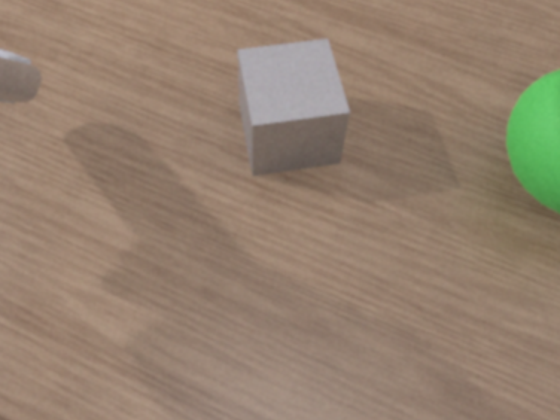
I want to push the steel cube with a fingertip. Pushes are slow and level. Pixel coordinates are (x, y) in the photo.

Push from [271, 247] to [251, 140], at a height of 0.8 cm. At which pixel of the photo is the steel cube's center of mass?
[289, 107]

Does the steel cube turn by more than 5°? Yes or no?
Yes
